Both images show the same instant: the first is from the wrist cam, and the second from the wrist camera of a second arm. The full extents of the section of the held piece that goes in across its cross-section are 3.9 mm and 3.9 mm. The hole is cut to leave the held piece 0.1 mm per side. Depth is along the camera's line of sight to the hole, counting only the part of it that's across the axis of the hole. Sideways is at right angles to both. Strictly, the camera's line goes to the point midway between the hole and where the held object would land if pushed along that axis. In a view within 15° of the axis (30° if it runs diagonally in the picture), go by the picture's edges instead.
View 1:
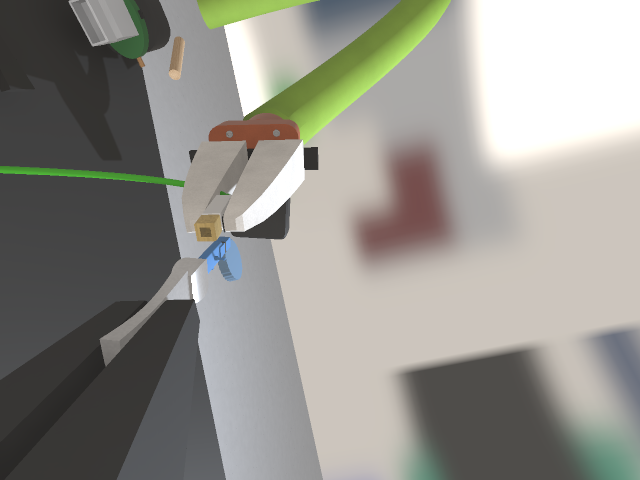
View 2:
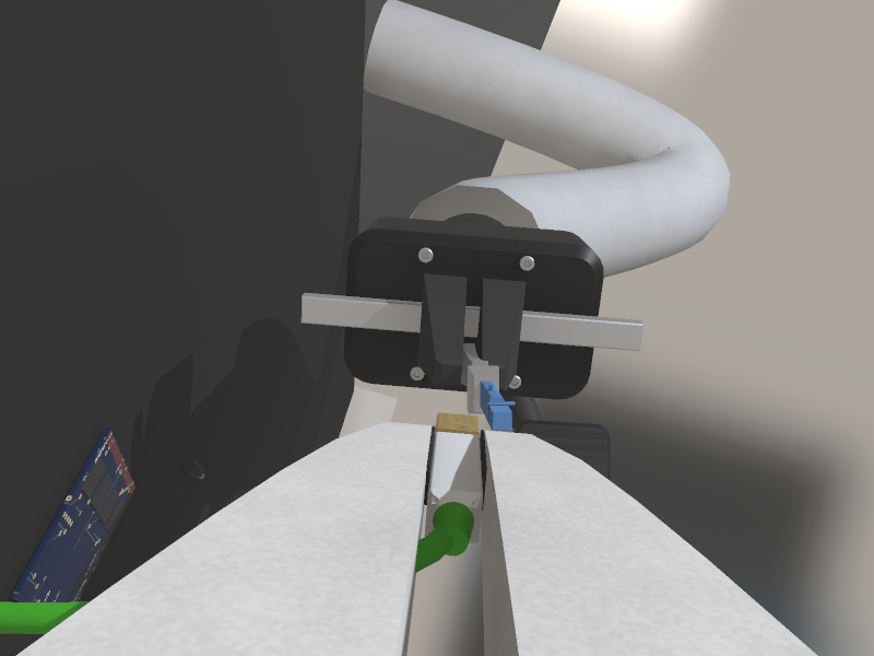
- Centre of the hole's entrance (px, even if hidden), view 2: (456, 433)
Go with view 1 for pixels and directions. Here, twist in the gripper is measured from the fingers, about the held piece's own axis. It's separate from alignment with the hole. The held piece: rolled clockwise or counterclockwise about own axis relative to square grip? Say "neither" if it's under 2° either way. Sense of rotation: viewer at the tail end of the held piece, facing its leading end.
Clockwise
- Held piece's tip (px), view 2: (502, 421)
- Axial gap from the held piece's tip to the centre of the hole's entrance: 5.8 mm
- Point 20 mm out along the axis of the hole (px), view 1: (189, 256)
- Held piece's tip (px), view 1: (225, 241)
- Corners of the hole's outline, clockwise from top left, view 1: (199, 227), (210, 227), (211, 237), (201, 237)
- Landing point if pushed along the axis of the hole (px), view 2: (503, 431)
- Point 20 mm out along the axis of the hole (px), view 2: (457, 402)
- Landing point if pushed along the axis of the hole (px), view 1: (228, 234)
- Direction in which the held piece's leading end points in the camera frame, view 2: [0.06, 0.12, -0.99]
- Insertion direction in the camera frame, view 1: [-0.02, -0.44, 0.90]
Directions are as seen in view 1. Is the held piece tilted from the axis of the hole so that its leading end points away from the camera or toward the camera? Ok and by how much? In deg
Away, 1°
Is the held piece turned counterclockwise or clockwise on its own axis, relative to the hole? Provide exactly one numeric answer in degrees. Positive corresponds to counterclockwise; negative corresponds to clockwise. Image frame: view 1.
-4
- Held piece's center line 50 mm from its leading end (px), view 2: (474, 375)
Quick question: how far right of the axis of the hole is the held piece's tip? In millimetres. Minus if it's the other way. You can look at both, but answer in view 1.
8.2
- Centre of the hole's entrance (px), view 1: (205, 232)
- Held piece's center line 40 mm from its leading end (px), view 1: (178, 293)
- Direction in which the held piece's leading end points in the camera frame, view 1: [0.07, -0.36, 0.93]
